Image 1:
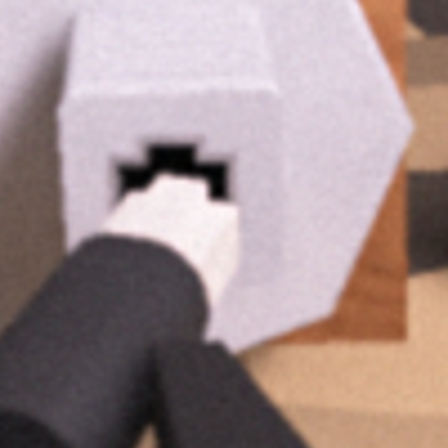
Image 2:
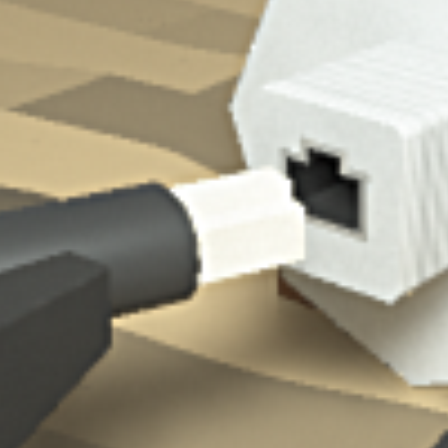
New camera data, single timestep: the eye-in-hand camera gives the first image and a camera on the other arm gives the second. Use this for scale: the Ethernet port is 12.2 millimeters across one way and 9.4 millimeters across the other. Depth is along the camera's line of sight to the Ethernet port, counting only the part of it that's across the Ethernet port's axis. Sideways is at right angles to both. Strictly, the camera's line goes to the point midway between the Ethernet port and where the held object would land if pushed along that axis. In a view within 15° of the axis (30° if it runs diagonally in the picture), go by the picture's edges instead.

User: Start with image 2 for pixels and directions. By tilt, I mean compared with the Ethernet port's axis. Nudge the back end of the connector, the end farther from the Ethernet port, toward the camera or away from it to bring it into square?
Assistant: Toward the camera

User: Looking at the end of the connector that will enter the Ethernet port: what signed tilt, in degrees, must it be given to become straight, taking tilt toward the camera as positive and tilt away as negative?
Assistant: -17°

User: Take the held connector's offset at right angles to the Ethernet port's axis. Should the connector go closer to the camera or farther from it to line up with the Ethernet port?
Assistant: Farther

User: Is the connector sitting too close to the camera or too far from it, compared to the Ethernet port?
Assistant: Too close

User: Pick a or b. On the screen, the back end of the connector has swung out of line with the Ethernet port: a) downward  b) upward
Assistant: b
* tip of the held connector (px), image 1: (185, 226)
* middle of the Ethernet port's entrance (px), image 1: (173, 191)
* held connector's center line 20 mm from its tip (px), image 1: (119, 318)
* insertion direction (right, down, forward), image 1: [0.07, -0.25, 0.97]
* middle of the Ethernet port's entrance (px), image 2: (323, 194)
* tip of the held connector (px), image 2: (281, 215)
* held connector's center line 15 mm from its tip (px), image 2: (173, 240)
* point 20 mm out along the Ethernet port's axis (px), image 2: (219, 242)
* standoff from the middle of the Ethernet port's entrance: 10 mm
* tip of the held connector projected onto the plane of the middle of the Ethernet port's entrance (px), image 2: (329, 193)
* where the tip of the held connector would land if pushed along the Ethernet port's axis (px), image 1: (182, 188)

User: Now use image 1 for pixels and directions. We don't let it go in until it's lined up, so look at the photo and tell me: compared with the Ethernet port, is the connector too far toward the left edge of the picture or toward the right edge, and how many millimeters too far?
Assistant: Toward the right edge, 1 mm

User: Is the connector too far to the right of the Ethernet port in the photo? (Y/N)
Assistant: Y
